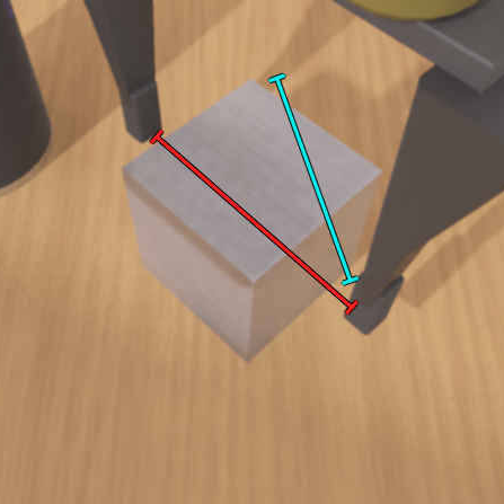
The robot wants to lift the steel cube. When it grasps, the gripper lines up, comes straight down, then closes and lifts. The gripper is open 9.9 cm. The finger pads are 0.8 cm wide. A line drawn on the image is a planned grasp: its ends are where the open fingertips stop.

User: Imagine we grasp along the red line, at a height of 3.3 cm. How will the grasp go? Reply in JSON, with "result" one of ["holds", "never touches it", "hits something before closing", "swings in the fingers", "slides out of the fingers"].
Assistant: {"result": "holds"}
